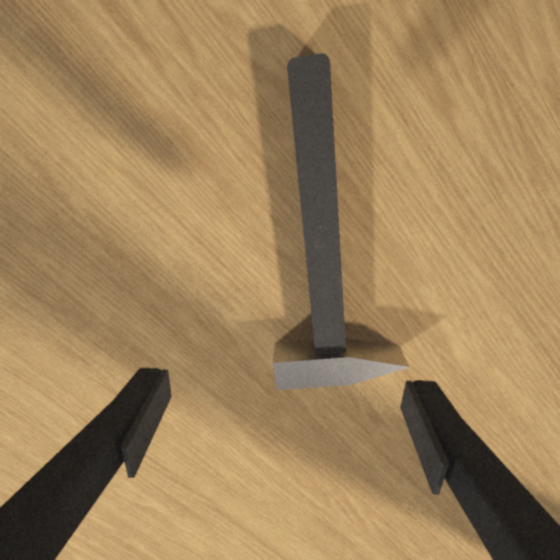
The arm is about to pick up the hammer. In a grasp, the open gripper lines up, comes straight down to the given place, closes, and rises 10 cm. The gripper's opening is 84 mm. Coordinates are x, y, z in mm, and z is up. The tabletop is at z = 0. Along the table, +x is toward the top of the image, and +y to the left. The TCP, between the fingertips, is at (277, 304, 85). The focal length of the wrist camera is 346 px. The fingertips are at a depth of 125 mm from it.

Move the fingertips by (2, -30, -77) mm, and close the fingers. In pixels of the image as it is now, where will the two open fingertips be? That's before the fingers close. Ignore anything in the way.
(268, 288) and (419, 294)

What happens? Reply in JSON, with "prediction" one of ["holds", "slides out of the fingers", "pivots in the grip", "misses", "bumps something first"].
{"prediction": "holds"}

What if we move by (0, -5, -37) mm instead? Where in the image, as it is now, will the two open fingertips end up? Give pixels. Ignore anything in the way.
(208, 328) and (390, 336)

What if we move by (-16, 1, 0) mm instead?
(172, 414) and (392, 425)
